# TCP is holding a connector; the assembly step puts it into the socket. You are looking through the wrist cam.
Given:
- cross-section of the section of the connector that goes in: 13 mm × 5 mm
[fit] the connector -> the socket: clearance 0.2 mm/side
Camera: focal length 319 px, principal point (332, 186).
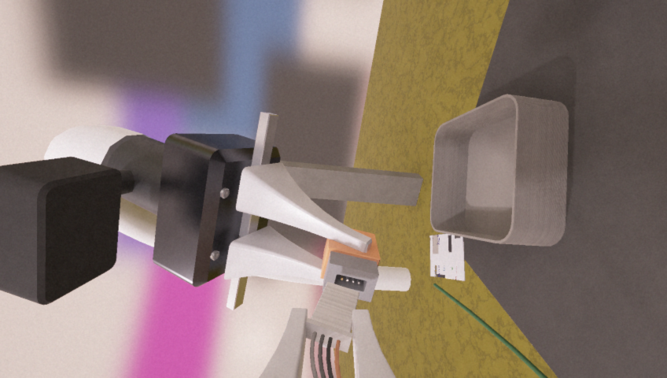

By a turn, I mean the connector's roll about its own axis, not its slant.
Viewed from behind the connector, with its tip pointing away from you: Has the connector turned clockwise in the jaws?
Yes
